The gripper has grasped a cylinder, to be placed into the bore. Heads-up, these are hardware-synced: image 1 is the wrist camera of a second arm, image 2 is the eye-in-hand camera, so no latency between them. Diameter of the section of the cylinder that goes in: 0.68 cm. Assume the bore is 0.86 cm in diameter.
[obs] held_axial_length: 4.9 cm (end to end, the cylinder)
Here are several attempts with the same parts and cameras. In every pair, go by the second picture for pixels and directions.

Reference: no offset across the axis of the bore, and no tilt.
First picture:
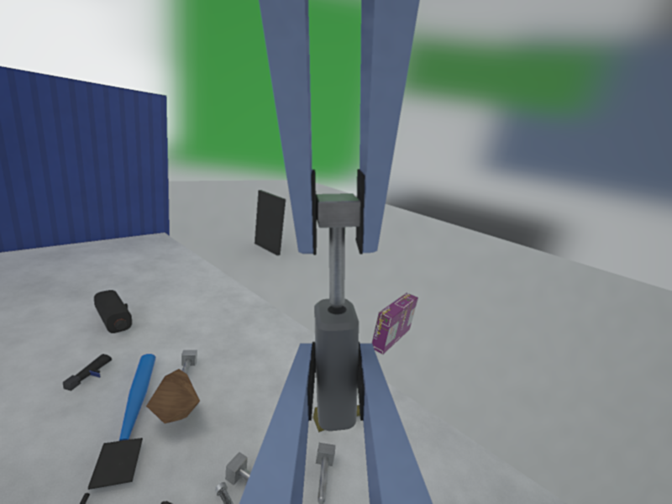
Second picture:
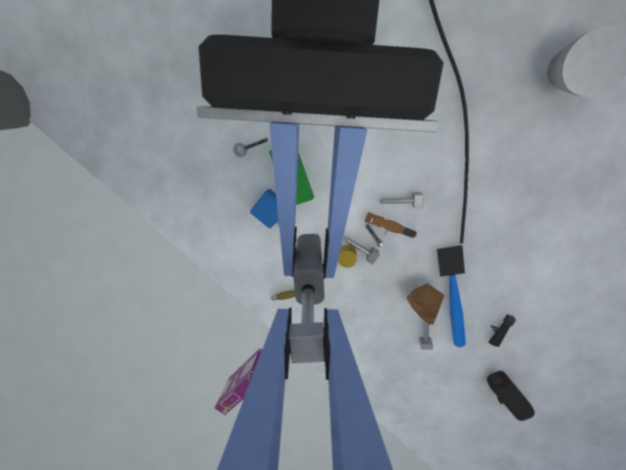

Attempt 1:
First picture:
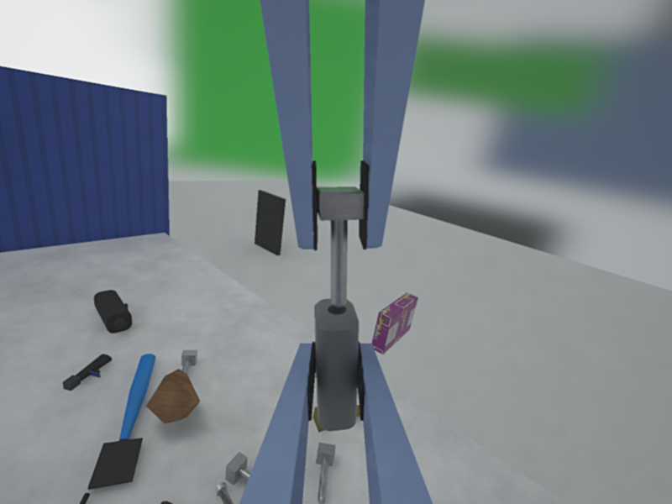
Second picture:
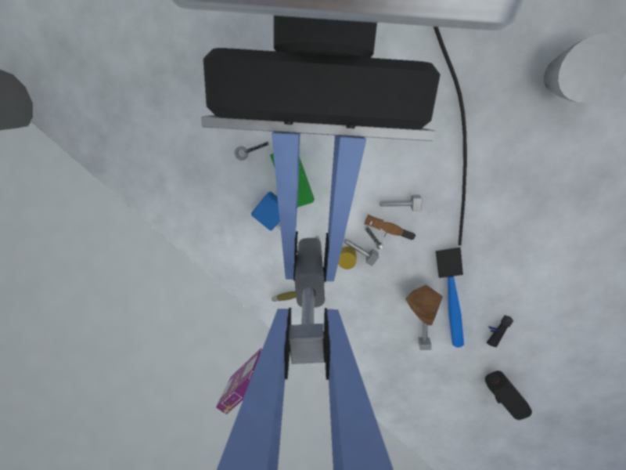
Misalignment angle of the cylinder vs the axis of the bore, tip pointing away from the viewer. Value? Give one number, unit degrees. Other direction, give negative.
-2
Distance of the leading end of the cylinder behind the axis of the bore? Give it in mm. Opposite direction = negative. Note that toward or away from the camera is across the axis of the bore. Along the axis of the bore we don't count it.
-6.4
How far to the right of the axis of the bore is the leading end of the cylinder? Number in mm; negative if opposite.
-0.4

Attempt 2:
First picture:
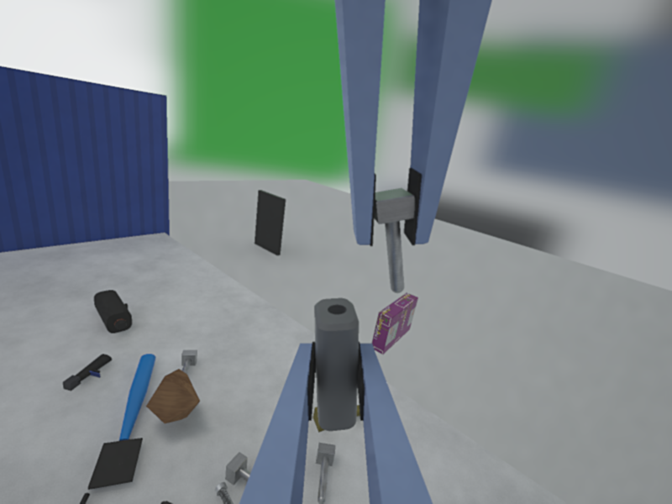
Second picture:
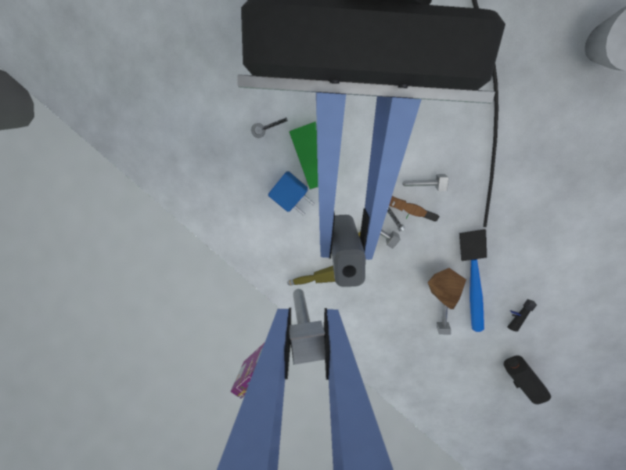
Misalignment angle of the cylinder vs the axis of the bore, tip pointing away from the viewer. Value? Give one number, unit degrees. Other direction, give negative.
+2
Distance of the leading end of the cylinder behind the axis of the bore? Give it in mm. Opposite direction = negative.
+11.8
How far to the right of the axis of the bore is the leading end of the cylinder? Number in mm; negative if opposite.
-31.5
